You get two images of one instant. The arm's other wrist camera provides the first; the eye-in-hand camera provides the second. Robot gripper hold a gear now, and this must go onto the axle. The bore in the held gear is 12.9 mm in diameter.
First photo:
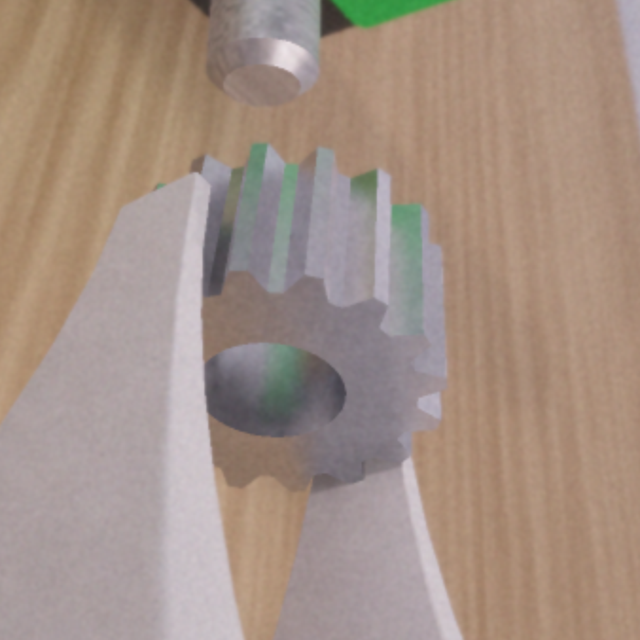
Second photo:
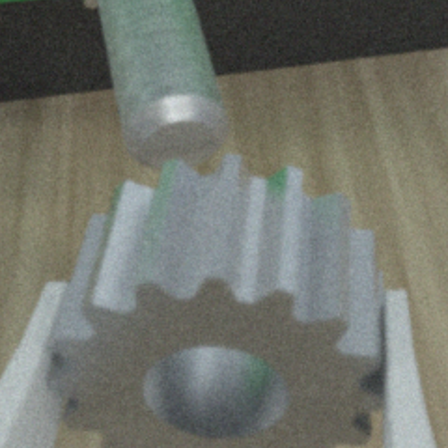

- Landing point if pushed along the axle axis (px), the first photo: (290, 88)
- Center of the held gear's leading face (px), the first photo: (286, 260)

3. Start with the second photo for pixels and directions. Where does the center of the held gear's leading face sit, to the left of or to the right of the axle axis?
Right

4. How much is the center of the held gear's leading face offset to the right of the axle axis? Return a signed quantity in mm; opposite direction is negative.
2.2

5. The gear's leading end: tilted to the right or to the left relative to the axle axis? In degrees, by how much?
Right, 17°

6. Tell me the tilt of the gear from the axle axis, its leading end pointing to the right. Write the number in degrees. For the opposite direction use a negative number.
17
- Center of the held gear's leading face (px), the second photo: (232, 268)
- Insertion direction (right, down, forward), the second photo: [-0.27, -0.65, 0.70]
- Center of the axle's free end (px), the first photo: (262, 86)

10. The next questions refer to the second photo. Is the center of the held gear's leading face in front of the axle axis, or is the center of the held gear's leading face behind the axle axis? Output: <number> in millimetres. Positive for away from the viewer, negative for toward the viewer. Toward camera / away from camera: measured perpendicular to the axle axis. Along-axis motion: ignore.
-2.1
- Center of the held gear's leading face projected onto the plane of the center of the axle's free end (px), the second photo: (196, 128)
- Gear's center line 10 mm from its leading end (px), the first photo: (276, 344)
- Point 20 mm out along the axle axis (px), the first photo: (254, 259)
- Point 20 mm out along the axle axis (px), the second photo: (214, 286)
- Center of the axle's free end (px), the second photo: (180, 145)

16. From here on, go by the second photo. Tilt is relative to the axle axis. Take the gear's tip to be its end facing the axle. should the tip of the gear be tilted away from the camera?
no

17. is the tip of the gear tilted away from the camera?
yes

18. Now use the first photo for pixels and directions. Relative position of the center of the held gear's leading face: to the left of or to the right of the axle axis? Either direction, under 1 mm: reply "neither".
Right

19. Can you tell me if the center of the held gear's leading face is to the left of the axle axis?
No
